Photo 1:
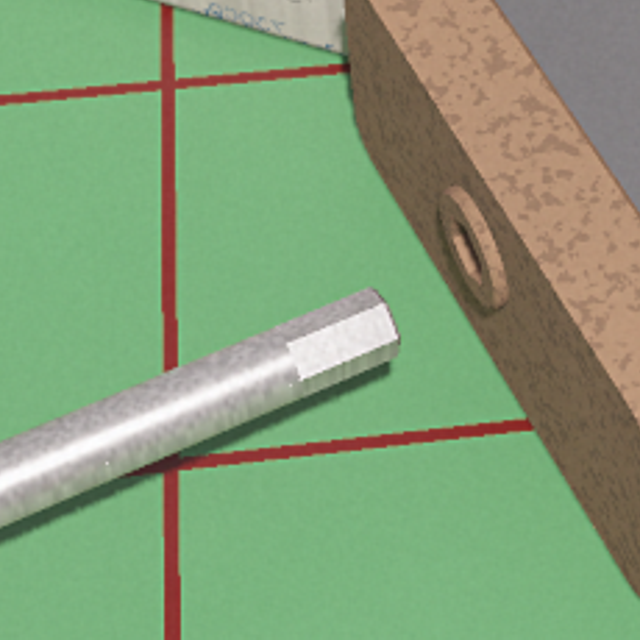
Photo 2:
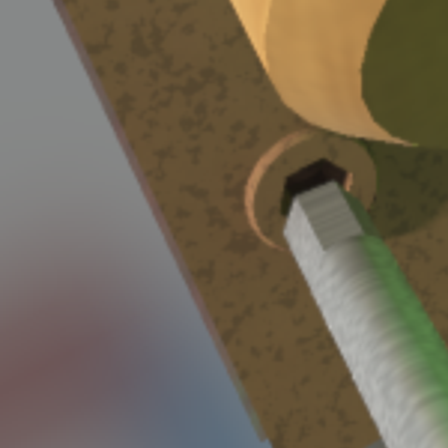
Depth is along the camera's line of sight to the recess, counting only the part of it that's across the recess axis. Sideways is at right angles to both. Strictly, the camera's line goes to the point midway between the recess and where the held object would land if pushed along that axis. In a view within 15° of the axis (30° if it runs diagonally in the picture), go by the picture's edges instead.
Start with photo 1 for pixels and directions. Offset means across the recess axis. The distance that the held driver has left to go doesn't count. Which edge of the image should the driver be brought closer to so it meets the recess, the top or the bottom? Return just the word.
top
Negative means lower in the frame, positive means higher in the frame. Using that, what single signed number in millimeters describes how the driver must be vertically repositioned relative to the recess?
+3.0 mm
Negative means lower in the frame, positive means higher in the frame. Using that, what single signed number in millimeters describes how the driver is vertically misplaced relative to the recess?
-3.0 mm
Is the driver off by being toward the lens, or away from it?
Toward the lens, 3.0 mm.
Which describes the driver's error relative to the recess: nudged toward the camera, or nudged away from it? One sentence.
It's nudged toward the camera.
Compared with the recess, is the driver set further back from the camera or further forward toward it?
Further forward
